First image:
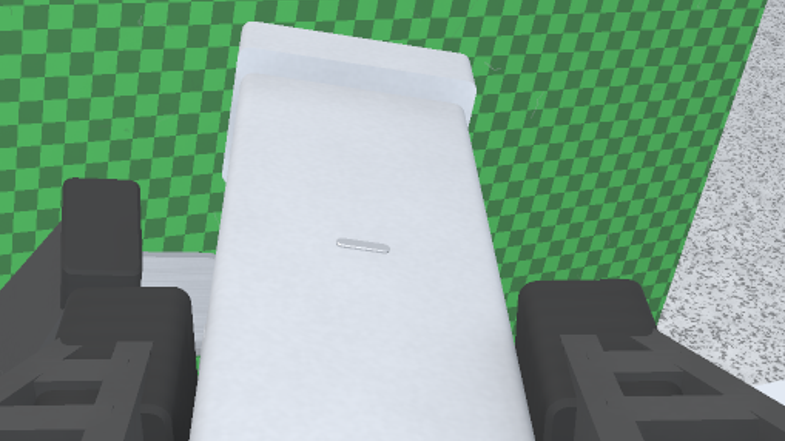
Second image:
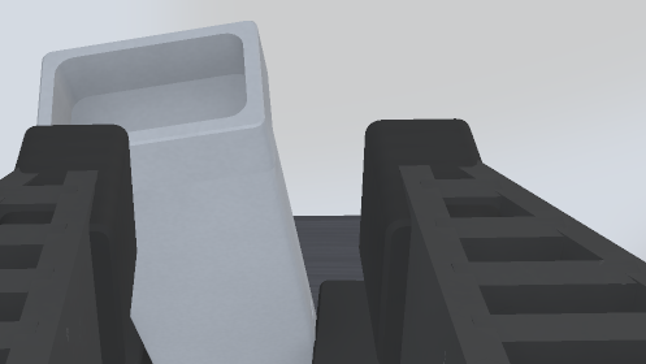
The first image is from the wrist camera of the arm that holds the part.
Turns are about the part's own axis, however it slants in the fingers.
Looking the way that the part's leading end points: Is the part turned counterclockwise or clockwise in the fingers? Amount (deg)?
10° clockwise
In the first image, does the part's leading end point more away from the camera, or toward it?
Away
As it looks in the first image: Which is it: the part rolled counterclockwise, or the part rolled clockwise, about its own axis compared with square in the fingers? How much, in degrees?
10° clockwise
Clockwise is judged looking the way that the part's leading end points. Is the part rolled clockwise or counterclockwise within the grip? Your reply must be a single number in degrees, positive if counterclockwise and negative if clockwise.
-10
